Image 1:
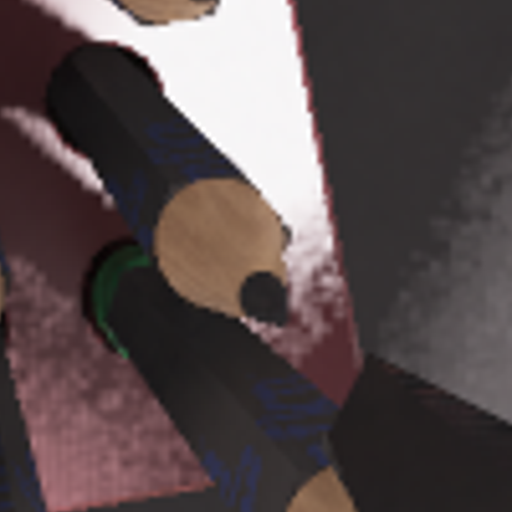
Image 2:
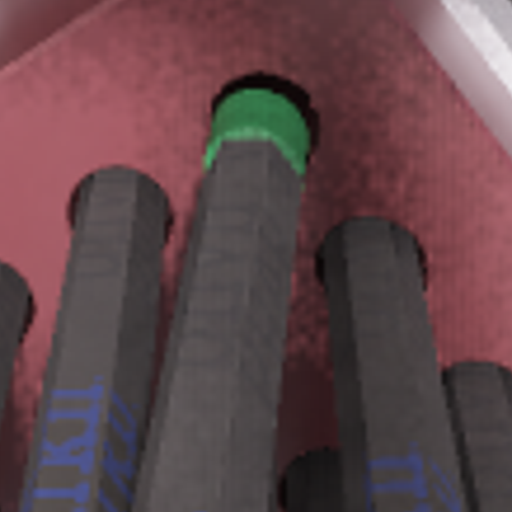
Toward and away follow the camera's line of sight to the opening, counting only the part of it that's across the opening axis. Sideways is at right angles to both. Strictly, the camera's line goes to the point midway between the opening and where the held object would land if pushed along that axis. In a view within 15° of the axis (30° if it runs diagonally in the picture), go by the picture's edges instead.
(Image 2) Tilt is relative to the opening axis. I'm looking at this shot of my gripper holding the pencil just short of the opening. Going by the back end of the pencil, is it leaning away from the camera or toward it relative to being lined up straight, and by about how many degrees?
Away from the camera, 3°
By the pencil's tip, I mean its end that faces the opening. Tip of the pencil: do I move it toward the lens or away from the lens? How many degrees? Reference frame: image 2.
Away from the lens, 3°
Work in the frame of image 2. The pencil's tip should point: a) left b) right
a
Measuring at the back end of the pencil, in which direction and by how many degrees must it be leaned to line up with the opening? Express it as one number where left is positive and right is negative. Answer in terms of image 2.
-5°
